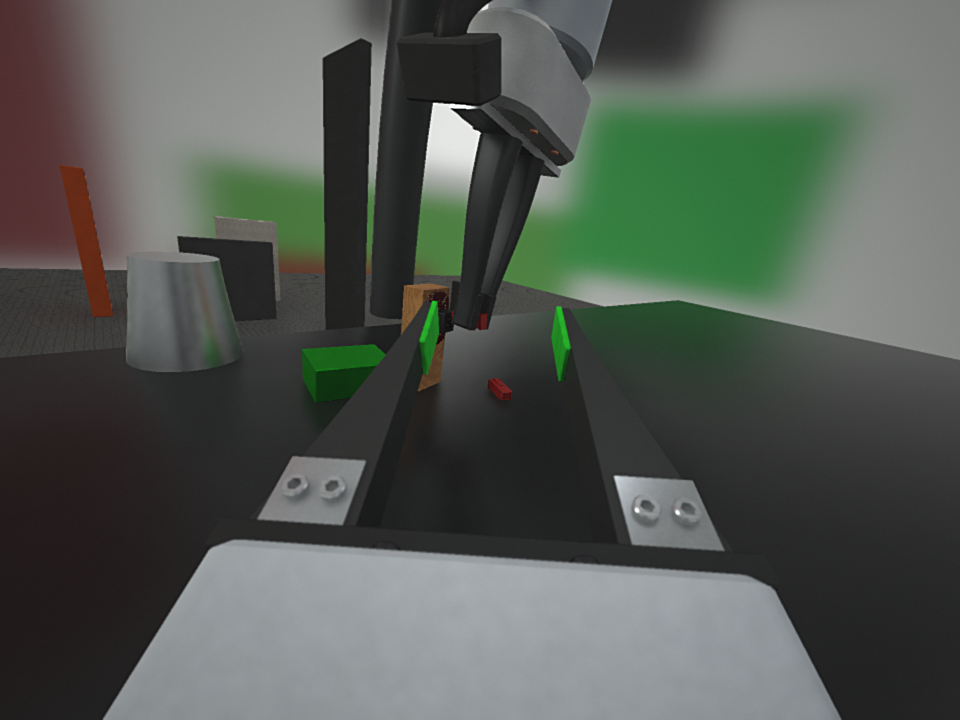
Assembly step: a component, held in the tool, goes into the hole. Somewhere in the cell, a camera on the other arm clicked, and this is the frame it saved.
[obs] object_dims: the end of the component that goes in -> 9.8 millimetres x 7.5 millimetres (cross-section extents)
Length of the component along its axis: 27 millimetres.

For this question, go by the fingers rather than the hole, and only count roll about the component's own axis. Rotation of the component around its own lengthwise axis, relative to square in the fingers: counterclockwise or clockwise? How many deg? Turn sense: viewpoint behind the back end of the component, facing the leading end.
Unclear from this view: probably between 16° clockwise and 17° counterclockwise. I'd look again from closer, or from another side.
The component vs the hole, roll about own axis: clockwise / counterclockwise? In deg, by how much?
Can't tell exactly from this view: somewhere between 17° clockwise and 17° counterclockwise. A closer look or another angle would help.
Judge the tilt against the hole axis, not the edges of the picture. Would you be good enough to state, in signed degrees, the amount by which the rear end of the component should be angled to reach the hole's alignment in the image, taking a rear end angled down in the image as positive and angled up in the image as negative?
+5°
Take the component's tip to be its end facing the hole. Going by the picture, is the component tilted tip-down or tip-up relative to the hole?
tip-down
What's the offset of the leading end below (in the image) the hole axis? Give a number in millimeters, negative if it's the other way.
-5
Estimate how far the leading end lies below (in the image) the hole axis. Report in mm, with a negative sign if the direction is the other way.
-5
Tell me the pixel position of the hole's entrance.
(449, 322)
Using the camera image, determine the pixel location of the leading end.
(454, 316)
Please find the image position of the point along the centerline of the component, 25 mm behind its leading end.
(481, 321)
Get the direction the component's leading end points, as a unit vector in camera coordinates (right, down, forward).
[-0.85, -0.19, 0.49]
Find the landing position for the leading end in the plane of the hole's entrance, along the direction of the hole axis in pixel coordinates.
(451, 316)
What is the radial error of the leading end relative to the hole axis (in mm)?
5 mm
